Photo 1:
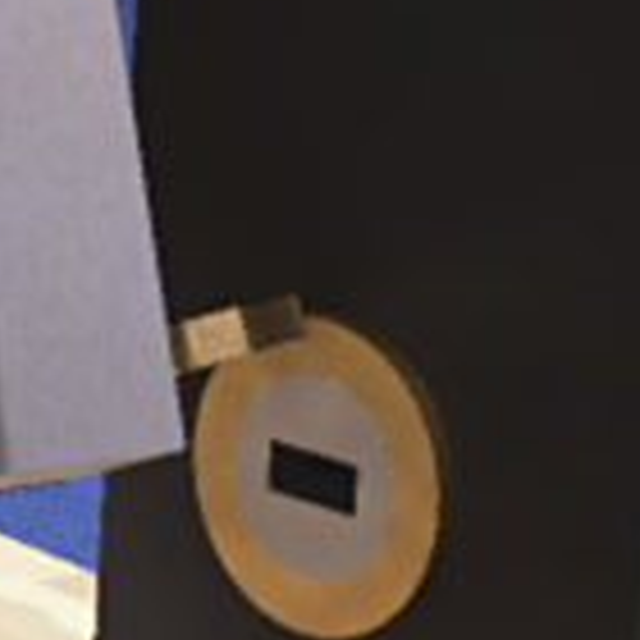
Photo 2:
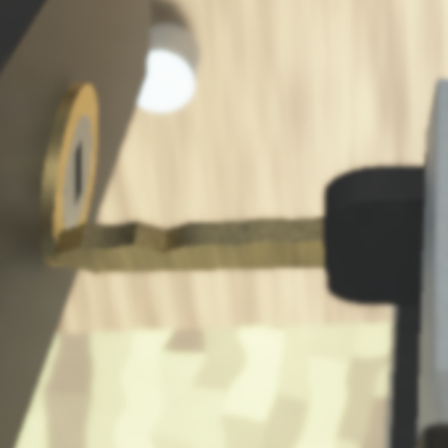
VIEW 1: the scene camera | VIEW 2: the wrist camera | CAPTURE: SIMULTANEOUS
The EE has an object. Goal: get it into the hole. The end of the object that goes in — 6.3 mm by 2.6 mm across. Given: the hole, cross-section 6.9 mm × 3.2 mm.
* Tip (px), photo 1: (290, 319)
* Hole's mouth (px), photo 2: (77, 173)
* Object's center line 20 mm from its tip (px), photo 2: (260, 243)
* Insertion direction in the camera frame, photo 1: [0.60, -0.13, 0.79]
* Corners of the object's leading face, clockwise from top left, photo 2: (59, 231), (63, 240), (58, 264), (54, 255)
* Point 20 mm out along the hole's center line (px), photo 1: (64, 538)

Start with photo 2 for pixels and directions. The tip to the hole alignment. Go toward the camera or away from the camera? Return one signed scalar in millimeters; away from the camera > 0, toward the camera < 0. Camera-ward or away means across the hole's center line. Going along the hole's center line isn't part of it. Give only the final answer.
5.5

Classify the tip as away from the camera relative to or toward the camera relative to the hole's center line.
Toward
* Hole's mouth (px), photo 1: (312, 478)

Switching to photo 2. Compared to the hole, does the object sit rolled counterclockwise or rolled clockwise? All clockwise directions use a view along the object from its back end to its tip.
Counterclockwise
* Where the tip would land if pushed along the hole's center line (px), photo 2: (55, 247)
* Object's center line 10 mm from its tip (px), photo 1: (182, 347)
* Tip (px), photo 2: (58, 247)

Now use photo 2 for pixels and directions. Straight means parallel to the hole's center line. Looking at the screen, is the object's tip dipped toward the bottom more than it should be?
Yes

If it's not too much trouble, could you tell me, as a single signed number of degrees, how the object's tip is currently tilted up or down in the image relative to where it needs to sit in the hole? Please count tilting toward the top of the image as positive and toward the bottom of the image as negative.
-5°
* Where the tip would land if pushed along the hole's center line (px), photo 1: (293, 319)

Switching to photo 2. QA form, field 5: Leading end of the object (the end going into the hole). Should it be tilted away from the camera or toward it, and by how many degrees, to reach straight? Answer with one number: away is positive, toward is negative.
-3°

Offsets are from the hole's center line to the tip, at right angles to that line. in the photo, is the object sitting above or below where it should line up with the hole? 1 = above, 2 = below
2

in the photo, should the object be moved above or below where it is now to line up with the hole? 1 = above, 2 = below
1
